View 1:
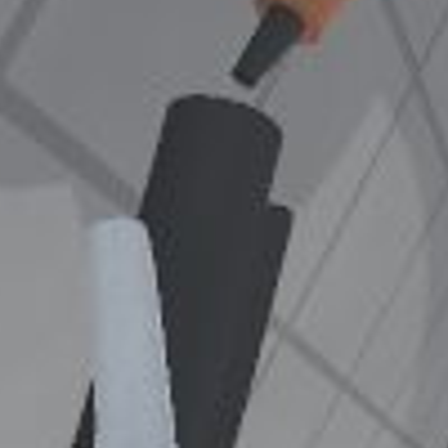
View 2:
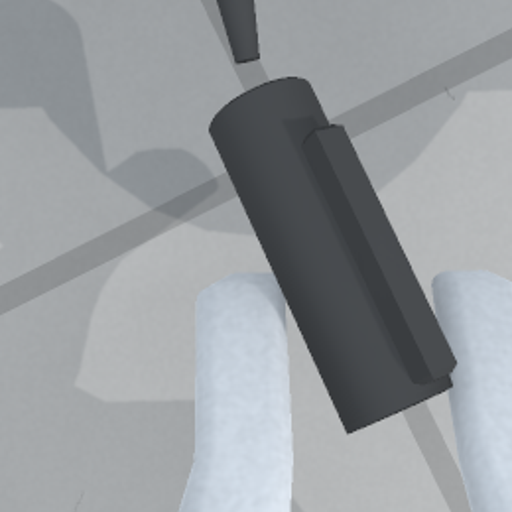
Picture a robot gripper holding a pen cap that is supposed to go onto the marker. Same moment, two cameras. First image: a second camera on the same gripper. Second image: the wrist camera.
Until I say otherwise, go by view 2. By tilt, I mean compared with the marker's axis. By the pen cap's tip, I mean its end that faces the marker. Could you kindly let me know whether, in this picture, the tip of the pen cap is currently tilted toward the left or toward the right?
The tip is tilted toward the left.
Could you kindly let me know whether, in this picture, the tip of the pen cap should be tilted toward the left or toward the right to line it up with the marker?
The tip should be tilted toward the right.
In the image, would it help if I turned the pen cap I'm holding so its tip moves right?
Yes
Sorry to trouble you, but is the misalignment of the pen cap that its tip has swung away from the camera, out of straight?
Yes
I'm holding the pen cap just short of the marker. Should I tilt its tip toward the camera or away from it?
Toward the camera.
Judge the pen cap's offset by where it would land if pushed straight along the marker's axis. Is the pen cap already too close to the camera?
Yes
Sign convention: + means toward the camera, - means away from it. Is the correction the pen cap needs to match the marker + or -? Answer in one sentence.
The correction is -.
